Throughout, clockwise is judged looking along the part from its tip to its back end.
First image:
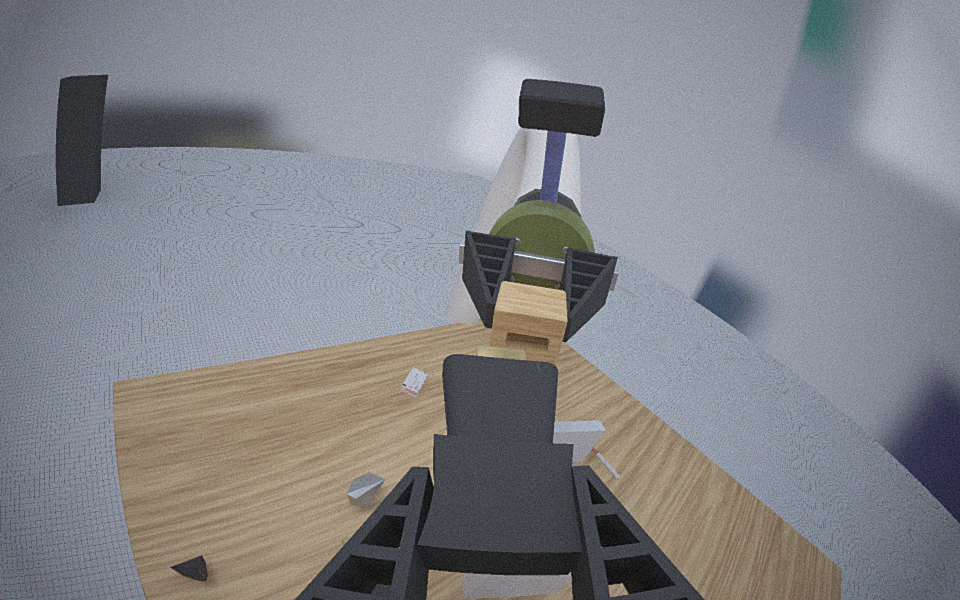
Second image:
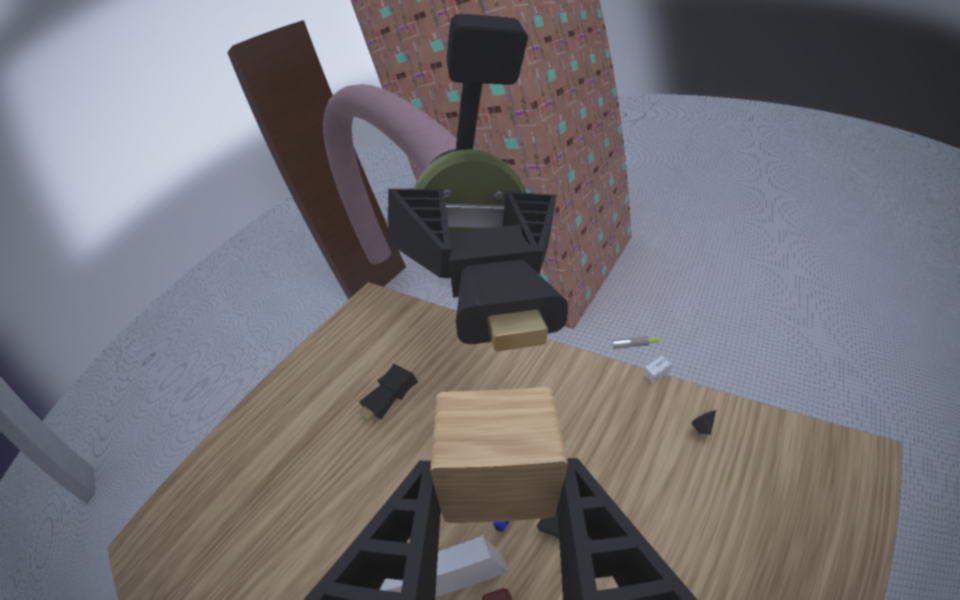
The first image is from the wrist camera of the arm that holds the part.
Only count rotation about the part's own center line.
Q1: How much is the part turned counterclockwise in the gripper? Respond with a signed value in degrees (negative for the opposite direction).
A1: 8

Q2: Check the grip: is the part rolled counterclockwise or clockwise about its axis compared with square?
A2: counterclockwise
